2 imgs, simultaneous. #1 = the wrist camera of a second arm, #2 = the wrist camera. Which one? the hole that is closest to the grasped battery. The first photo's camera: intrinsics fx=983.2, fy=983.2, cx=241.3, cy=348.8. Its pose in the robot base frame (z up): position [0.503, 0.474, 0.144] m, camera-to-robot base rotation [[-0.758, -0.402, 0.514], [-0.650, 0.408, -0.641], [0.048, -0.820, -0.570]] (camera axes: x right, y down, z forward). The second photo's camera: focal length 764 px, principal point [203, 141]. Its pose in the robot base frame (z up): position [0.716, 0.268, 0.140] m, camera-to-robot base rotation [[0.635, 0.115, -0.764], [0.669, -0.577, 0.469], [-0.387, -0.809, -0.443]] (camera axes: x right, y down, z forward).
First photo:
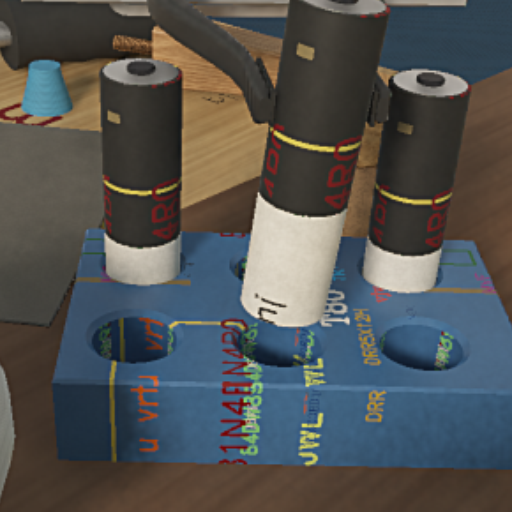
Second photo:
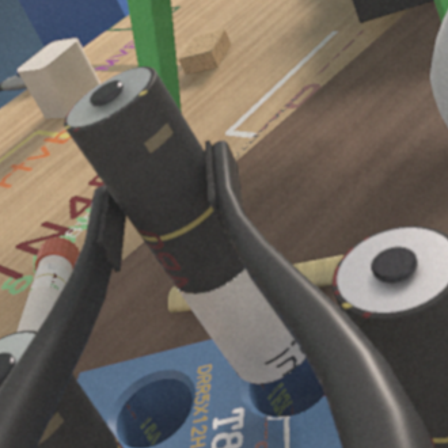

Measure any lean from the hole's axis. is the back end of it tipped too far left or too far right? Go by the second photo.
left
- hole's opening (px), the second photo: [287, 376]
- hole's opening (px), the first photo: [279, 338]
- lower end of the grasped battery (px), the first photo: [282, 305]
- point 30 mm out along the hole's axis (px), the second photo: [235, 272]
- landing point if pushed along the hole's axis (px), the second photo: [287, 376]
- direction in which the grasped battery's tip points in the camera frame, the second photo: [0.47, 0.77, 0.43]
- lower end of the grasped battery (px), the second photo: [273, 347]
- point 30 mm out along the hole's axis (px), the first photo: [289, 217]
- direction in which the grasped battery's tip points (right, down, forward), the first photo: [-0.14, 0.82, 0.55]
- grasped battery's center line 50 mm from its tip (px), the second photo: [152, 163]
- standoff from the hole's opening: 8.8 mm
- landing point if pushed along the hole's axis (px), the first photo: [279, 338]
